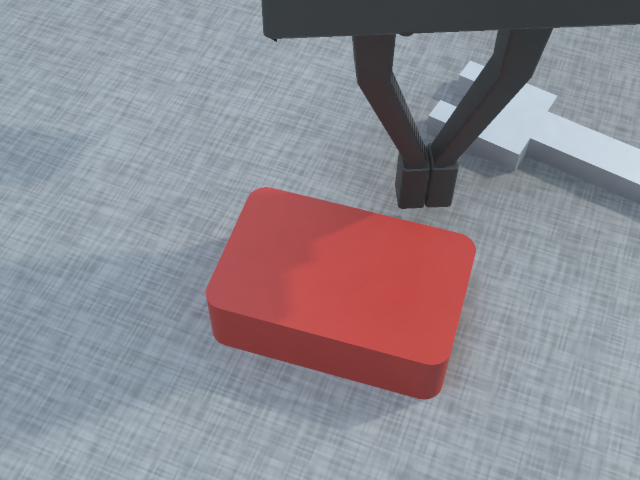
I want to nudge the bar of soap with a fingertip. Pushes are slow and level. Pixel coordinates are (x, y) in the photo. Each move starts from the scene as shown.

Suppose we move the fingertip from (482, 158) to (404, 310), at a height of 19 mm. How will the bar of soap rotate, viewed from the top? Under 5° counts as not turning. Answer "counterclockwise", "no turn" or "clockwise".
clockwise

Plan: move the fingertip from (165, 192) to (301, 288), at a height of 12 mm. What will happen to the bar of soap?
It slides, and turns counterclockwise by about 10° (seen from above).

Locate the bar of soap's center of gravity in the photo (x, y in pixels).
(342, 289)

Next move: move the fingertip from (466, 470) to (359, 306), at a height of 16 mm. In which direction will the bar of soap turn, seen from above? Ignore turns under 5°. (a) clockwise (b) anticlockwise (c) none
b

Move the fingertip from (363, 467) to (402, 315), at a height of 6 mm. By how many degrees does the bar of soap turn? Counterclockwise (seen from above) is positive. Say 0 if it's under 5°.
32

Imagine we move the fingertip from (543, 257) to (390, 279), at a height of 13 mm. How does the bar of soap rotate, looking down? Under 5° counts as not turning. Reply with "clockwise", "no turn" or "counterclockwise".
no turn
